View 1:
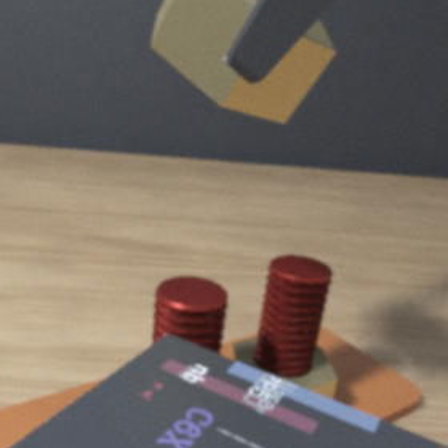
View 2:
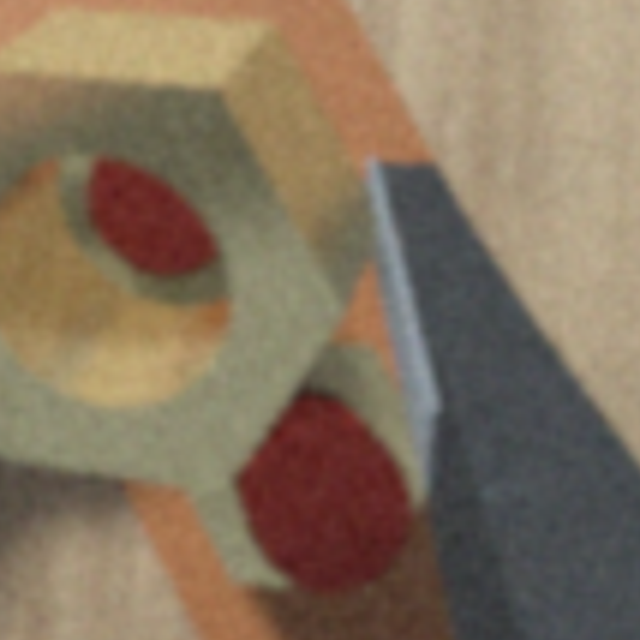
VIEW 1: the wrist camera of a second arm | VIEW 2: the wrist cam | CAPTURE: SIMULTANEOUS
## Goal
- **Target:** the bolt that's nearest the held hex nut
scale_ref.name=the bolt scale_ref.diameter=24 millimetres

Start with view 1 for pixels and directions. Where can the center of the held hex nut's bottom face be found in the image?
(219, 69)

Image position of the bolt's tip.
(192, 290)

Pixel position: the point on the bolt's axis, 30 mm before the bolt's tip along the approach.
(201, 198)

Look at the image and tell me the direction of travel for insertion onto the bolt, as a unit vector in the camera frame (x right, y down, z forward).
[-0.08, 0.88, 0.46]

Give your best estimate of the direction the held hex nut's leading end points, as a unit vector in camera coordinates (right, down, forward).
[-0.49, 0.62, 0.61]

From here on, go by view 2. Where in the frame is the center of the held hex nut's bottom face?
(169, 197)

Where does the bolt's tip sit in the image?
(168, 194)

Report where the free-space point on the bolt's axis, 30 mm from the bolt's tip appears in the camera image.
(169, 189)

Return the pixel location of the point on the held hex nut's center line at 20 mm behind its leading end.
(102, 281)

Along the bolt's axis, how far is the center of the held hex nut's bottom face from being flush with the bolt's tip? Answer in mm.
65 mm

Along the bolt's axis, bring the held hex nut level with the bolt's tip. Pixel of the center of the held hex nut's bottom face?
(166, 204)

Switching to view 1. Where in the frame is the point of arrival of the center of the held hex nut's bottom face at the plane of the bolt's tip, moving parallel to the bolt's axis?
(196, 291)

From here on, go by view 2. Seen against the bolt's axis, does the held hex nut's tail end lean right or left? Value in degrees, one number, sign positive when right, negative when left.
-18

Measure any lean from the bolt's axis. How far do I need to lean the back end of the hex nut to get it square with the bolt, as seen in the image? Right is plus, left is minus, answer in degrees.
18°

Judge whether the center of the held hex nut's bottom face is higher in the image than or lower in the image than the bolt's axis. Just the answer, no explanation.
Lower

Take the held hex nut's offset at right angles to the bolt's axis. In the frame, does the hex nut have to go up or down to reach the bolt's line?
It has to go up in the frame.

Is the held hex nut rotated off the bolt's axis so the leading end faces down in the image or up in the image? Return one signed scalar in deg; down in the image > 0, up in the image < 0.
-23

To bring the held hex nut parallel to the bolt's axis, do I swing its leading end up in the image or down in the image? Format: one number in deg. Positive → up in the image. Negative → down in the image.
-23

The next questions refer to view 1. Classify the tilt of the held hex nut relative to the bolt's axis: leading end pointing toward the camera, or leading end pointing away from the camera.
Away

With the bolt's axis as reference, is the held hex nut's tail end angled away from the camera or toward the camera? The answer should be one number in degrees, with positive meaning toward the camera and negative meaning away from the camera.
+15
